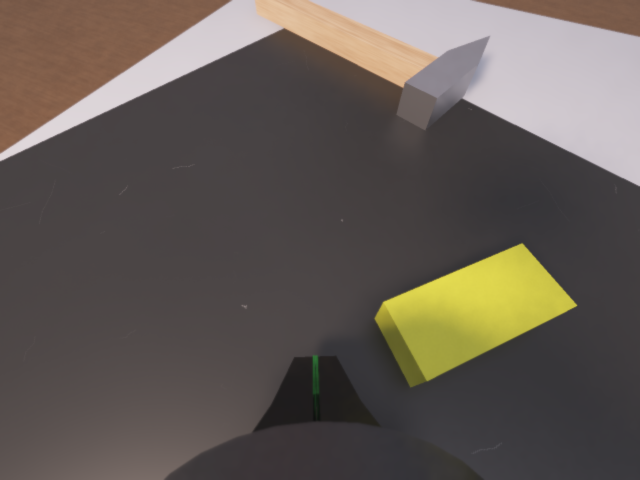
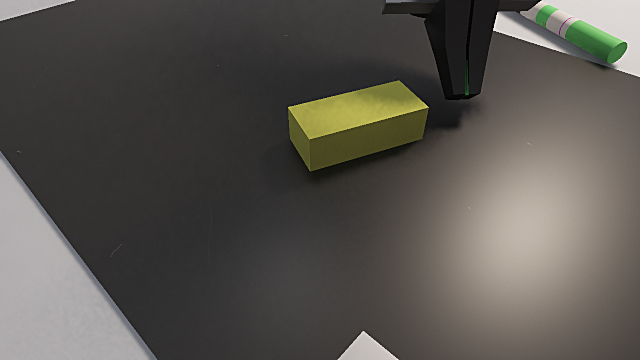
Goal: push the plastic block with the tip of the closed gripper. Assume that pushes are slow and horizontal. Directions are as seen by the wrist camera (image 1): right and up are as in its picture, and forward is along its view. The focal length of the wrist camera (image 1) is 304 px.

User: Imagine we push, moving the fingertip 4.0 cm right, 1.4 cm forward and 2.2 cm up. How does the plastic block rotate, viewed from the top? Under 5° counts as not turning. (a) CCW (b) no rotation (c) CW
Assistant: c

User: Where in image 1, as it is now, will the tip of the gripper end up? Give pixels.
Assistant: (410, 306)

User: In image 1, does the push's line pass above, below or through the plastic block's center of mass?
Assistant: Above it
